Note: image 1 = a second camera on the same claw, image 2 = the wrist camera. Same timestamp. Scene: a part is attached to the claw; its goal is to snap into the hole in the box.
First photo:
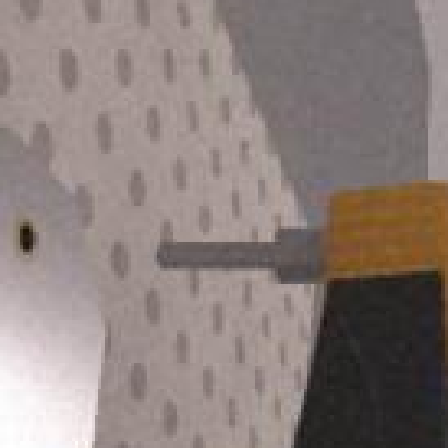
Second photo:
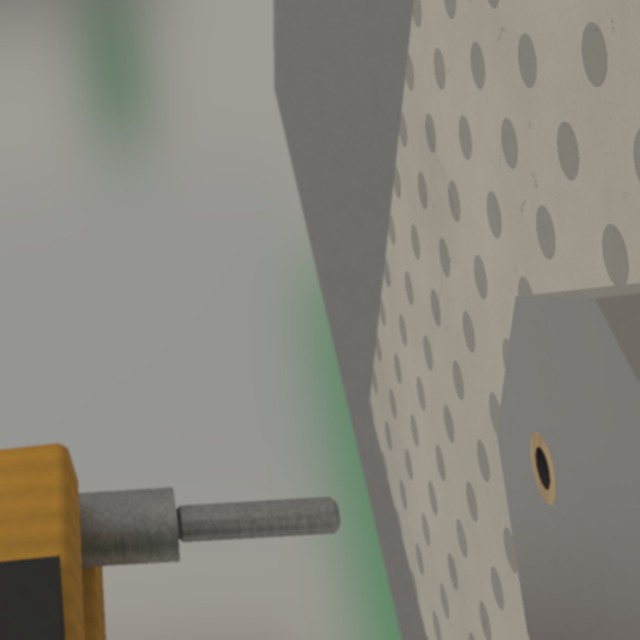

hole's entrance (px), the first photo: (26,238)
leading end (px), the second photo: (337,514)
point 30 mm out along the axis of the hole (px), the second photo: (271,492)
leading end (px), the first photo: (159,255)
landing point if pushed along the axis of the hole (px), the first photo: (21,257)
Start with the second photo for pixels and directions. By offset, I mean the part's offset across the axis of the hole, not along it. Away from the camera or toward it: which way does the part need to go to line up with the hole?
away
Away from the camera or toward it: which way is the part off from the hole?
toward
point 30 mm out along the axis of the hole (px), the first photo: (205,232)
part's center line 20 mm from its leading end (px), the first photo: (293,255)
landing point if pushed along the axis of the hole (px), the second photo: (553,495)
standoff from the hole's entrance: 23 mm
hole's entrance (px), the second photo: (543,468)
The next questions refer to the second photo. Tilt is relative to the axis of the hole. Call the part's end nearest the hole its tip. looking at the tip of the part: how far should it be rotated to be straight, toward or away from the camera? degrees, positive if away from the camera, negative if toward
-4°
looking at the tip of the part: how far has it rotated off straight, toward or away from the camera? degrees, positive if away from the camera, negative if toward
+4°
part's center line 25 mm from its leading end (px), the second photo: (113,527)
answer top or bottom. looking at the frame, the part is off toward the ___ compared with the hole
bottom
